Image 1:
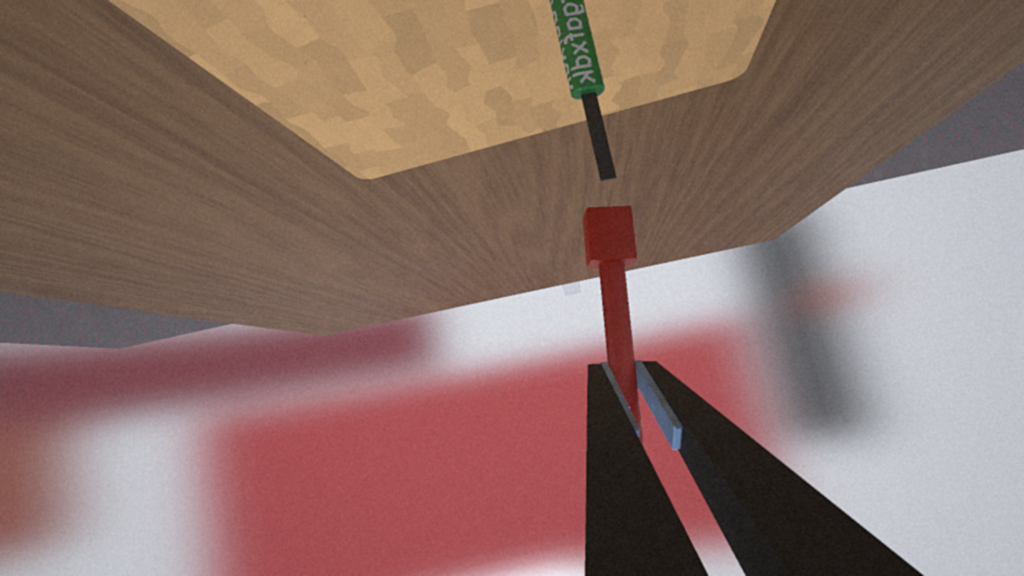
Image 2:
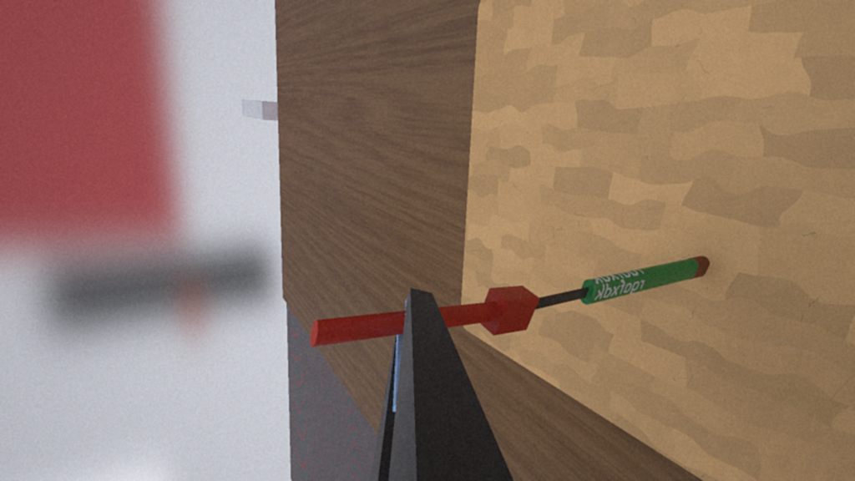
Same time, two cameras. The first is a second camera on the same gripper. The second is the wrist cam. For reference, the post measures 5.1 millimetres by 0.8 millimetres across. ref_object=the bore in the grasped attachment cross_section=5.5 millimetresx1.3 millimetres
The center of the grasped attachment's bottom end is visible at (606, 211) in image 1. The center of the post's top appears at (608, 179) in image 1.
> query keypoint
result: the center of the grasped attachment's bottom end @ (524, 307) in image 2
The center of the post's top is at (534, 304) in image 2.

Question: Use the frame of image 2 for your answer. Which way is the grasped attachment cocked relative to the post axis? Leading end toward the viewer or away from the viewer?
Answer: Away
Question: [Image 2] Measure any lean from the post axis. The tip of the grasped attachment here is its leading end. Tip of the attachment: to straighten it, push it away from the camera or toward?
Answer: Toward
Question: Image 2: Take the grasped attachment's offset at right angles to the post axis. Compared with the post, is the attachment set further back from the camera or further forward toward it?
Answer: Further forward
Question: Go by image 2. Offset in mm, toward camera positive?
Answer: 7.2 mm
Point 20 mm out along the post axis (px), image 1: (623, 241)
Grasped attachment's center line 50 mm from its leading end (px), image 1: (623, 387)
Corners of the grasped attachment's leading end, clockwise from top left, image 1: (586, 206), (632, 205), (624, 216), (581, 218)
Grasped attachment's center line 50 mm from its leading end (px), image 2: (402, 322)
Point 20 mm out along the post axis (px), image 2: (492, 313)
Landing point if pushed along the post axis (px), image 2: (548, 302)
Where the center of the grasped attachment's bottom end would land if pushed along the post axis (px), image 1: (597, 174)
